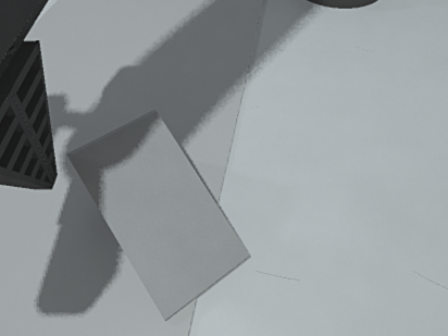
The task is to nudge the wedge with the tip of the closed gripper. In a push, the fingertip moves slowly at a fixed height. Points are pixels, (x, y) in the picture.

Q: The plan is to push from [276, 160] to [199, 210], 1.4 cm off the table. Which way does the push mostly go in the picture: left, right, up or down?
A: left

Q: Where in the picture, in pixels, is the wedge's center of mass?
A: [151, 196]

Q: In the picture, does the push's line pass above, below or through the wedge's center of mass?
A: Below it

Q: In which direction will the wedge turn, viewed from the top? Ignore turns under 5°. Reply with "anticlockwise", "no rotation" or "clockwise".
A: clockwise
